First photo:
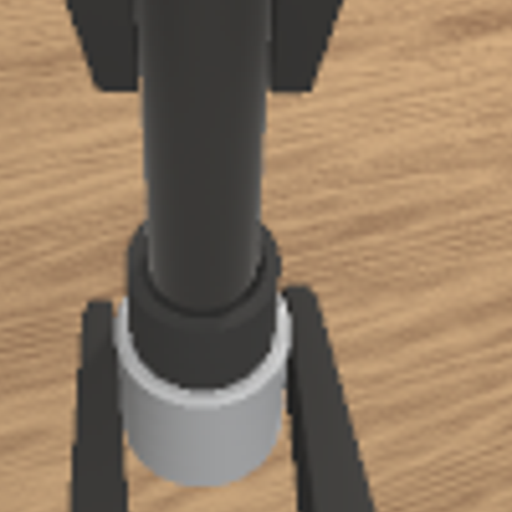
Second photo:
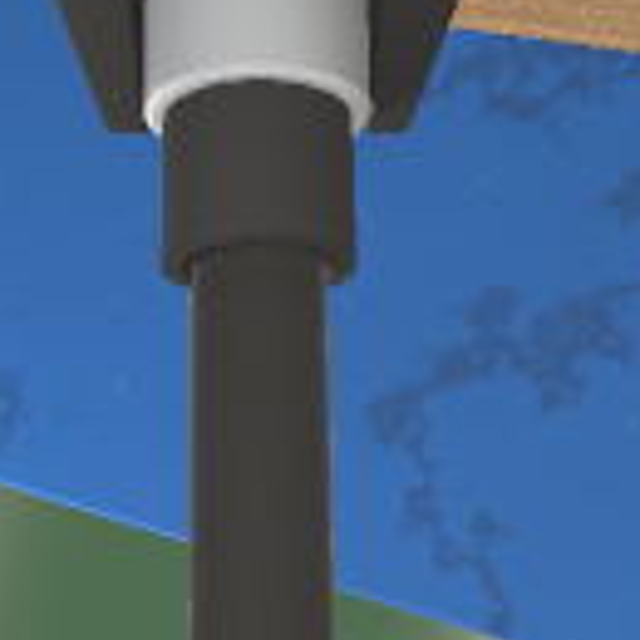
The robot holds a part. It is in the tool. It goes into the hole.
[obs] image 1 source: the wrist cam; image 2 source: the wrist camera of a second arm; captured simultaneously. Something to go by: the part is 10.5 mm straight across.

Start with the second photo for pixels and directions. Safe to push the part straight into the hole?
Yes. It's lined up and straight, so slide it straight in.
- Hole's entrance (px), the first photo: [202, 263]
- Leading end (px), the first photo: [202, 262]
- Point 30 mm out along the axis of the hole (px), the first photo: [203, 71]
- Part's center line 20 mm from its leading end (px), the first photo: [203, 142]
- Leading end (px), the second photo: [258, 269]
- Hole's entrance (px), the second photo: [258, 268]
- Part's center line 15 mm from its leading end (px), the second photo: [260, 461]
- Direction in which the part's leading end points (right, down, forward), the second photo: [-0.01, -0.94, 0.35]
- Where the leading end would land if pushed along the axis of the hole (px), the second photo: [258, 268]
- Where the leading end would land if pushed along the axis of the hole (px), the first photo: [202, 263]
